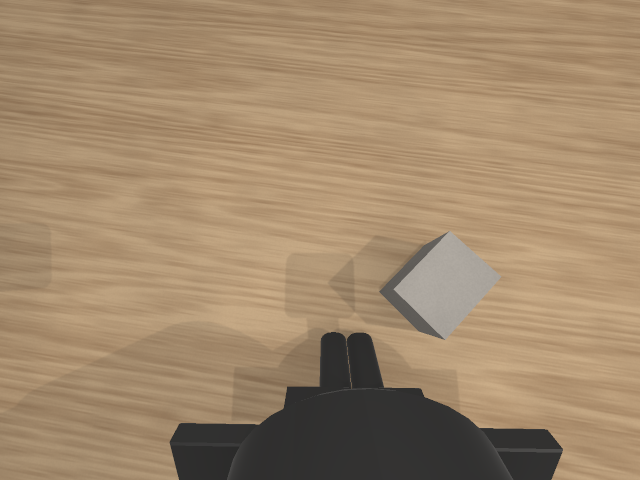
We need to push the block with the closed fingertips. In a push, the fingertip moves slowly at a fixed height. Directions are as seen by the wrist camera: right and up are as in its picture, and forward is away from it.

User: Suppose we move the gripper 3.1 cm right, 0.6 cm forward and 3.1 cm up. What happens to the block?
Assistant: It slides, and turns clockwise by about 20° (seen from above).

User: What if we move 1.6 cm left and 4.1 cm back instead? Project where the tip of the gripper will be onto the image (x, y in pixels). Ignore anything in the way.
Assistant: [309, 389]
